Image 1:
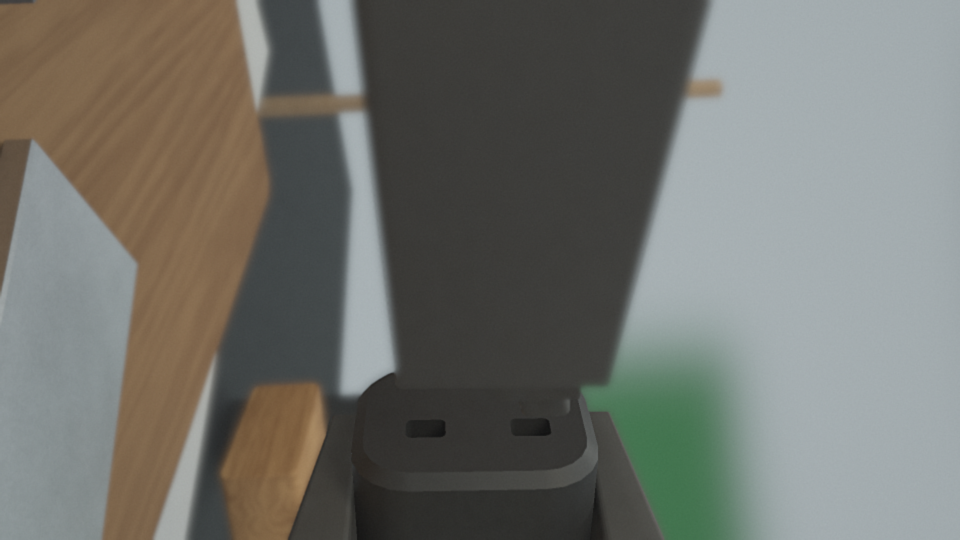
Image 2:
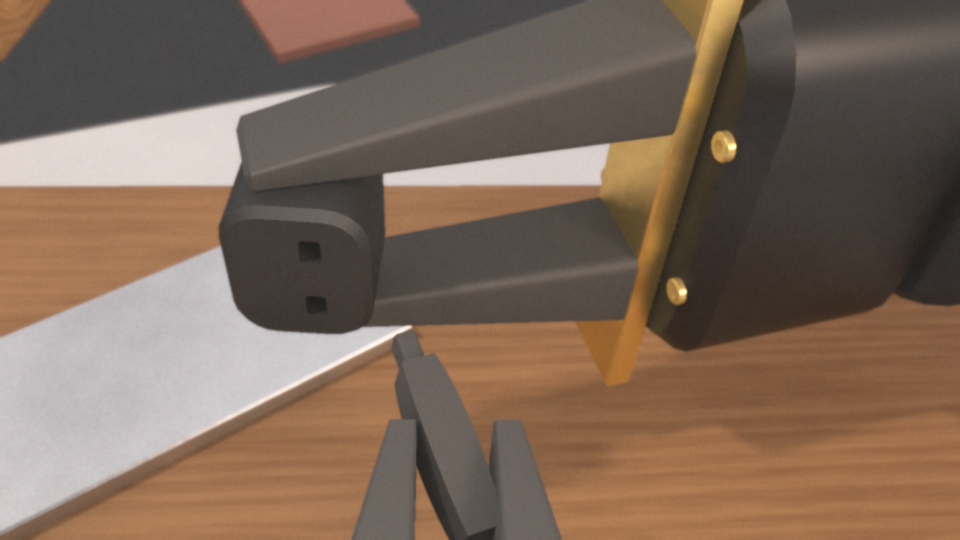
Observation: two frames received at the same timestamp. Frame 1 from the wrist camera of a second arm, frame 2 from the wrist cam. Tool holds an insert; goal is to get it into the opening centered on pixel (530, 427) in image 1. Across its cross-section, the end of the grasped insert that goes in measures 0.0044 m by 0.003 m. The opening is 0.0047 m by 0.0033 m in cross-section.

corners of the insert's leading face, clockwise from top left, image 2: (394,333), (415,328), (410,344), (390,348)
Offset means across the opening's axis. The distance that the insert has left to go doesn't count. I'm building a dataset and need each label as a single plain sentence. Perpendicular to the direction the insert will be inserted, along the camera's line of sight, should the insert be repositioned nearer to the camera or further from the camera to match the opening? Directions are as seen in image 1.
It should be repositioned further from the camera.
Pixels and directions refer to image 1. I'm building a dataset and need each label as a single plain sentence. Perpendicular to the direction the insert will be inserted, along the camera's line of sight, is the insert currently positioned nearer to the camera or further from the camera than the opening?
It is positioned nearer to the camera.
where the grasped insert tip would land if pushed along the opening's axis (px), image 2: (411,261)
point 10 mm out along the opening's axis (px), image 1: (534,355)
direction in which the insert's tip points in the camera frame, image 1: [0.18, 0.59, 0.79]
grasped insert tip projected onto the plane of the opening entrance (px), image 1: (538,522)
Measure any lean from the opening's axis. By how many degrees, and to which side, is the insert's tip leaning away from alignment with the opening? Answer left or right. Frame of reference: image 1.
9 degrees, right
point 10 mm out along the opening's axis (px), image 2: (297,302)
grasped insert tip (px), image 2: (402,338)
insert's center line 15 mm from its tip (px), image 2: (439,435)
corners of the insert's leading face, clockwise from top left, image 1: (523,388), (569,386), (569,416), (522,417)
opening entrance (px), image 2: (309,252)
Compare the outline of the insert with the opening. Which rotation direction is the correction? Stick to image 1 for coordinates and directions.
Counterclockwise
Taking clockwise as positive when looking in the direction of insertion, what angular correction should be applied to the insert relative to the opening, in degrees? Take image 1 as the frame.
-8°
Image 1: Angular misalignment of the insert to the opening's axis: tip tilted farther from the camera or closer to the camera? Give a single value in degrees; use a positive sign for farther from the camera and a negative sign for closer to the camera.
+26
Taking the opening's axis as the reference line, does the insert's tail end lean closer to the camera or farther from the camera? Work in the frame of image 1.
closer
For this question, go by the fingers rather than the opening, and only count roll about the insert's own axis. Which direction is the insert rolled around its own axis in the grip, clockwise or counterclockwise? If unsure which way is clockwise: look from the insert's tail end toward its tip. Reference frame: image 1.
clockwise
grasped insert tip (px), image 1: (546,402)
